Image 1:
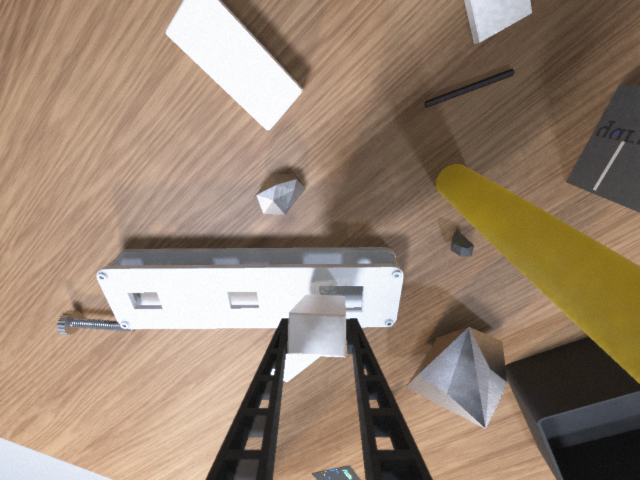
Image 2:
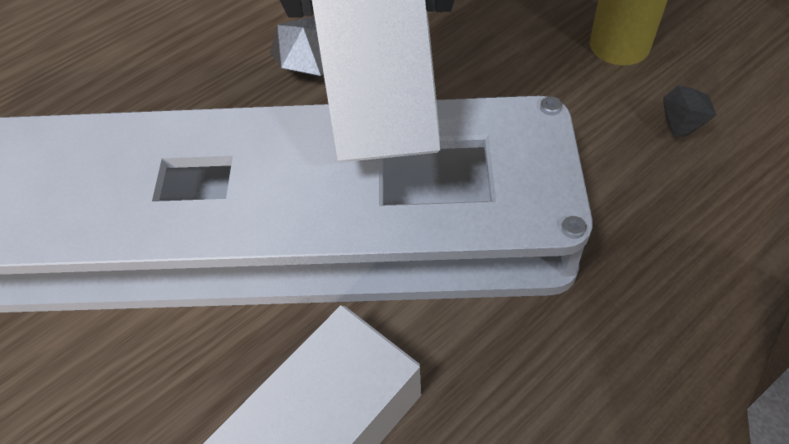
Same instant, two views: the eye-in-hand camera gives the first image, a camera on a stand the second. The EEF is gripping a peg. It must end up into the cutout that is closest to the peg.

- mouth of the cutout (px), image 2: [435, 169]
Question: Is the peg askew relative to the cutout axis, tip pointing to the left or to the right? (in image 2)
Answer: right
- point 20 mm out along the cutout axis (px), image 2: [435, 120]
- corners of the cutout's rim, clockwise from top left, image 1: [320, 287], [364, 286], [362, 311], [320, 311]
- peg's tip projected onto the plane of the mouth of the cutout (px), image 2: [392, 170]
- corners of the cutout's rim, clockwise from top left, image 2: [382, 141], [485, 137], [492, 198], [382, 202]
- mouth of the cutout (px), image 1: [341, 299]
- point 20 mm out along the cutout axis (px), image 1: [344, 320]
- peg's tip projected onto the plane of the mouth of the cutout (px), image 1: [324, 299]
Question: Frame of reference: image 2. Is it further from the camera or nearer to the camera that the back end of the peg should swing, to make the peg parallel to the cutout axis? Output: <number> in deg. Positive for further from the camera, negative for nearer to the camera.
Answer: -32
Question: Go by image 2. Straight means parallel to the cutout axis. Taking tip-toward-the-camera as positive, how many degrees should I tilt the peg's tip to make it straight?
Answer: -32 degrees
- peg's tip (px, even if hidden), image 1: [324, 309]
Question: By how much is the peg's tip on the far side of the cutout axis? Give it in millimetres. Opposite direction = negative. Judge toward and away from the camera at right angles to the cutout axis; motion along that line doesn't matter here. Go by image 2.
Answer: 0.2
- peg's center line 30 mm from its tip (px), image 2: [376, 35]
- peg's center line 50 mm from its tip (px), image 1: [318, 328]
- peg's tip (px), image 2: [390, 147]
